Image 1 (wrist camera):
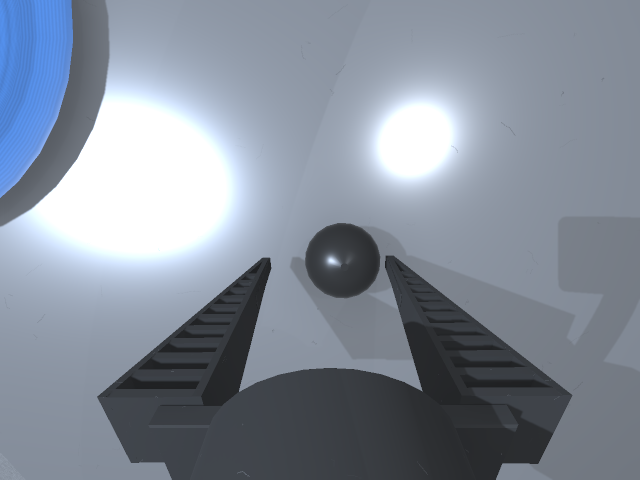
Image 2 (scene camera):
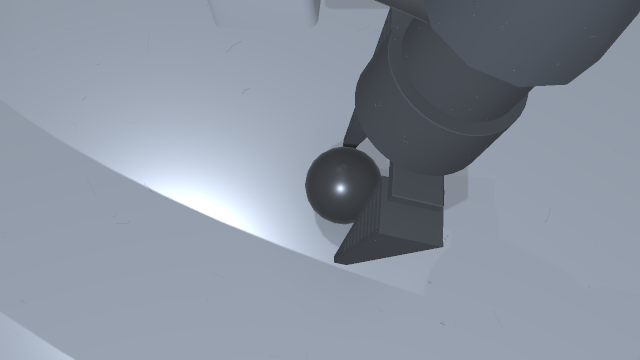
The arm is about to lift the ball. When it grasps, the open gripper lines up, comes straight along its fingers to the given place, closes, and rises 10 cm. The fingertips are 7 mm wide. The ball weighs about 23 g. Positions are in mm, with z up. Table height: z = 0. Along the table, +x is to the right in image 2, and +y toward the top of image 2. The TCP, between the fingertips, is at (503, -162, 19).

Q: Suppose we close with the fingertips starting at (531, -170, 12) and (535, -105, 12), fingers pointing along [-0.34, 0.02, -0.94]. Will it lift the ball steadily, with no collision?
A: No
